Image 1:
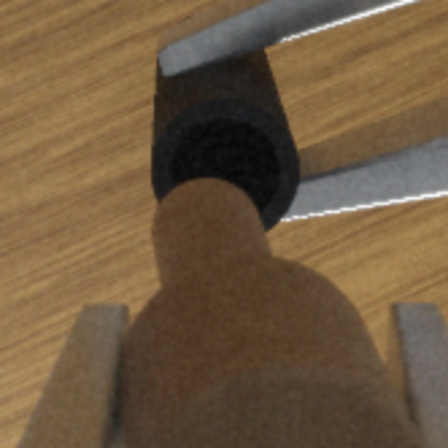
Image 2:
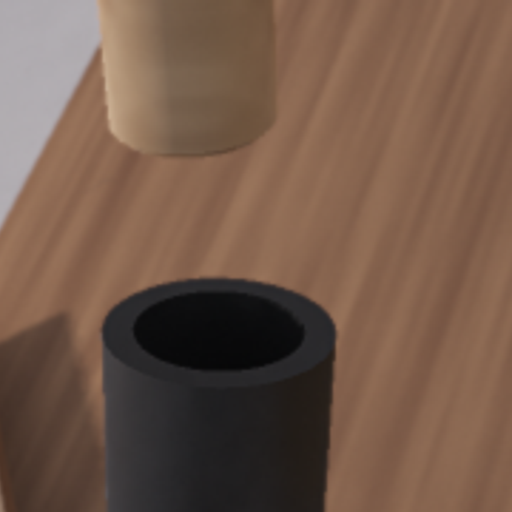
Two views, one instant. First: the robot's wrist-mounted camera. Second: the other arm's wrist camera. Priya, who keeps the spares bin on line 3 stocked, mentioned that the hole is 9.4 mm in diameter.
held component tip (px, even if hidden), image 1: [205, 229]
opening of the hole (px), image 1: [225, 172]
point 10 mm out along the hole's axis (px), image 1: [229, 201]
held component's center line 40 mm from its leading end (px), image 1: [266, 444]
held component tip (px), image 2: [194, 124]
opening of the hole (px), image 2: [219, 329]
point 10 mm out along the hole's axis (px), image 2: [222, 150]
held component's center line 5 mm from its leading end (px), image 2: [187, 28]
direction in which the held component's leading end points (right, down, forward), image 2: [0.06, 0.75, 0.66]
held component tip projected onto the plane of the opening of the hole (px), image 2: [192, 308]
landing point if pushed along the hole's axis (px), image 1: [203, 197]
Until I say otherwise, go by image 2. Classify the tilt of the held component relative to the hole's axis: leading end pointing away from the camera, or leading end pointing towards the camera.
away
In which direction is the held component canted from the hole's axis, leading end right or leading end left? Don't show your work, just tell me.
right
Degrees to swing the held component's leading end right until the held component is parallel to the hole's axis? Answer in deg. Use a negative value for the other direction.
-4
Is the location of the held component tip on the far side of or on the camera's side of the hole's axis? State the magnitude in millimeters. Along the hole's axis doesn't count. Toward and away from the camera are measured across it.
far side, 2.5 mm
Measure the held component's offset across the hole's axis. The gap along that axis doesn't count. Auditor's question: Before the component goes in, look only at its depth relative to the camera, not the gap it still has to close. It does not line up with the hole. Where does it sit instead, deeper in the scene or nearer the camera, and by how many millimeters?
Deeper in the scene, 2.5 mm
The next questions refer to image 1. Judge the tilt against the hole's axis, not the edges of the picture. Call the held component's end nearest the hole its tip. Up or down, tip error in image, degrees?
Up 3°
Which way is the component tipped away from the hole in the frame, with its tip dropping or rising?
rising
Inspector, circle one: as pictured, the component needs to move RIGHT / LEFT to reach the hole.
Right
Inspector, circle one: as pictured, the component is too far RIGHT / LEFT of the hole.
Left
